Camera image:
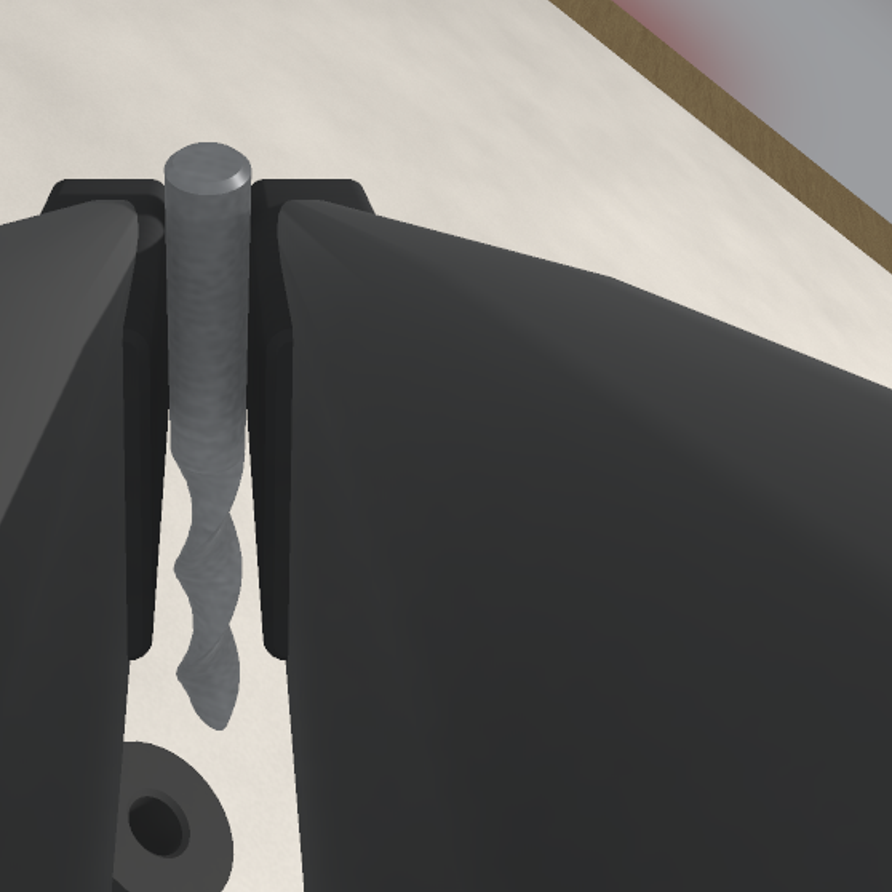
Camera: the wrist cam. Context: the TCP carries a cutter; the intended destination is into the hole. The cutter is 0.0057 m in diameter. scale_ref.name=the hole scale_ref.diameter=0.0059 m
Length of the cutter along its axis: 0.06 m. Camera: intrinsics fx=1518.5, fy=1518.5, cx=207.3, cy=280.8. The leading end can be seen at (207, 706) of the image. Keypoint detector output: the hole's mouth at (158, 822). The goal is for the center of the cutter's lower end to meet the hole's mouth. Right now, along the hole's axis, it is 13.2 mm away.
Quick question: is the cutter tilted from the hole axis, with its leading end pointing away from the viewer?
Yes
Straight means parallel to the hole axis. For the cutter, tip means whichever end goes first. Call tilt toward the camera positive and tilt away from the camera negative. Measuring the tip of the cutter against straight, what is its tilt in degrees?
-24°
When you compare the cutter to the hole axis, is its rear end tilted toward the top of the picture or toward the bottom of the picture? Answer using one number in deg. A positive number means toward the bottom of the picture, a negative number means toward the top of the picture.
-24
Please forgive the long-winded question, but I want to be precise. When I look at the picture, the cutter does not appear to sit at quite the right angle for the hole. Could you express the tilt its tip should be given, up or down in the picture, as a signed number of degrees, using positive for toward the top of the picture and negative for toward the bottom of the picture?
+24°
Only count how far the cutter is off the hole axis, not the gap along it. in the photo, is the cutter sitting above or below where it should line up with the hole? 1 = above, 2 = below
1
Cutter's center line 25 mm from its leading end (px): (207, 522)
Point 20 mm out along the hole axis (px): (279, 709)
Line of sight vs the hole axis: 44°
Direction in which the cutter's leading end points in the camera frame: [0.00, 0.77, 0.64]
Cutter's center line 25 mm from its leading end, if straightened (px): (372, 544)
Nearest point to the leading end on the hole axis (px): (236, 749)
